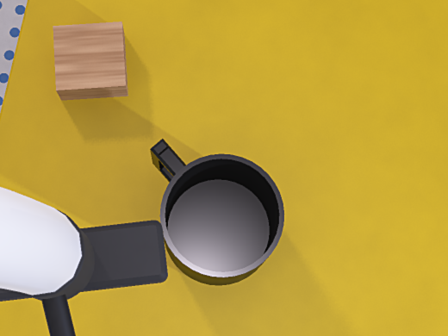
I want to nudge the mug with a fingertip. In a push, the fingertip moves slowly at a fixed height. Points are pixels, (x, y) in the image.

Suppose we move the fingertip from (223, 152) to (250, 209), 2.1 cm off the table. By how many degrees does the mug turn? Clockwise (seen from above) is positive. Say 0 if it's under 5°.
18
